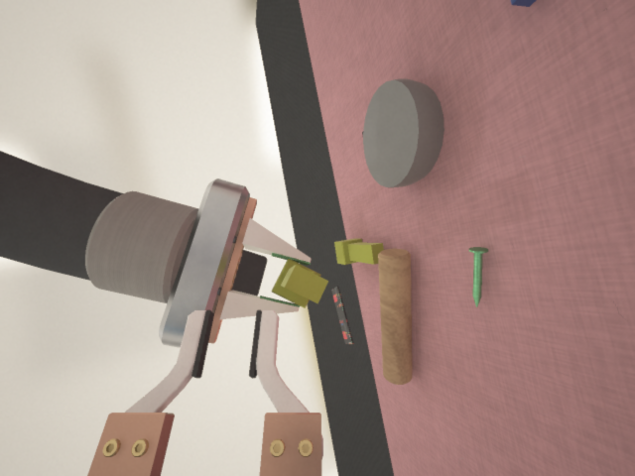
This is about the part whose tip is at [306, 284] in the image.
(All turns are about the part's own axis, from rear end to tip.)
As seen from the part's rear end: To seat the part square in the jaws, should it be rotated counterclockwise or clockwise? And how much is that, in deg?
clockwise, 12.4 deg
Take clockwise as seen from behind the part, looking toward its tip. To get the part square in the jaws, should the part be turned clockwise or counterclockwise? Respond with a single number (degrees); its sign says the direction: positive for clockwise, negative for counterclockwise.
12.4
